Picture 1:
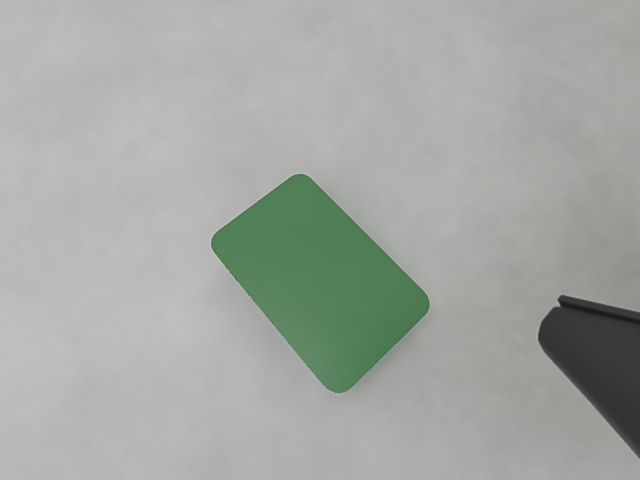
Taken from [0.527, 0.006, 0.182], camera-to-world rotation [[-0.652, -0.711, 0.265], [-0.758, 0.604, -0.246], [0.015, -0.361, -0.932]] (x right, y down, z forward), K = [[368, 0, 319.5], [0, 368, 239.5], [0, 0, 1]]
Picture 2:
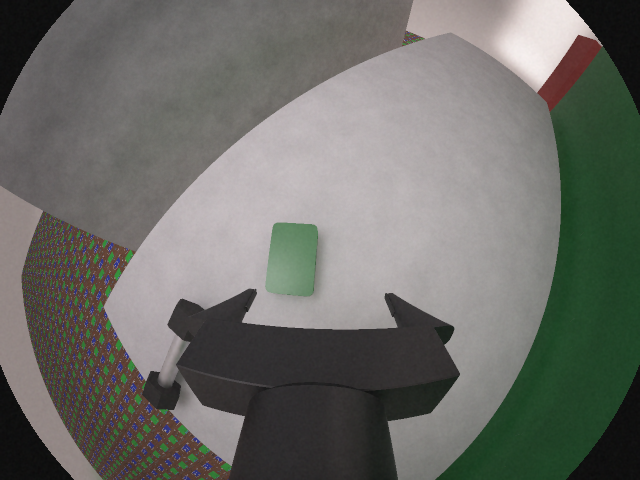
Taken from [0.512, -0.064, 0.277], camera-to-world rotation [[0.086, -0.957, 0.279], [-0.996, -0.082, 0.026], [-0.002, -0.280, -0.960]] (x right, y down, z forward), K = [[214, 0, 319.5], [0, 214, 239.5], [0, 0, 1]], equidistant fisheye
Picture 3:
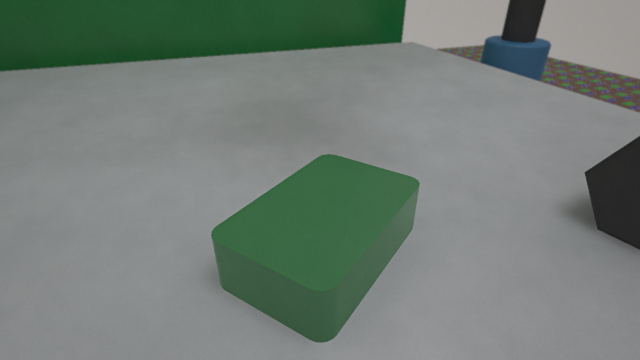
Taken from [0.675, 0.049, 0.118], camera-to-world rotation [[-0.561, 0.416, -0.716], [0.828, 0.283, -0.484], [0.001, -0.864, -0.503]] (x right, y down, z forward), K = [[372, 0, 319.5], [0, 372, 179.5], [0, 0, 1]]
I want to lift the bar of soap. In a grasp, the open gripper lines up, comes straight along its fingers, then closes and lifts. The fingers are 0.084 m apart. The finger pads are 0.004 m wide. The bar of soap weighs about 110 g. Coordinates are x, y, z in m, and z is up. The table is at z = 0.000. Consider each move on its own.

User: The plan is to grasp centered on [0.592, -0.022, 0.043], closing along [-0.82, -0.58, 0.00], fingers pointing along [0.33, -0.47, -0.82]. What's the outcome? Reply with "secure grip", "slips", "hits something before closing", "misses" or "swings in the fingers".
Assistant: misses

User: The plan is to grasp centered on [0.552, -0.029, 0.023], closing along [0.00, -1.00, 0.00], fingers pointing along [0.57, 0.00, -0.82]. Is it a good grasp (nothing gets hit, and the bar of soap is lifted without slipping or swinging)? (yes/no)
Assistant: yes

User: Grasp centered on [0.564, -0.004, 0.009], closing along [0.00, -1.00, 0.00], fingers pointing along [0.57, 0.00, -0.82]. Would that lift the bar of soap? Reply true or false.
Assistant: false
